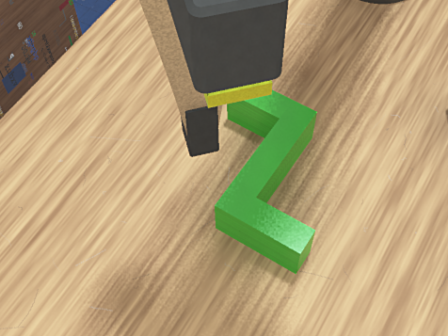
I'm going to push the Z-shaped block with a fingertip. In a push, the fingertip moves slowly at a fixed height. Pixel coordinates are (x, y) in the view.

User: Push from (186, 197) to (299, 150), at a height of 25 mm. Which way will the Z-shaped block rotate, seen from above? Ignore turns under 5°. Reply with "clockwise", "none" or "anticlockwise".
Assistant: anticlockwise
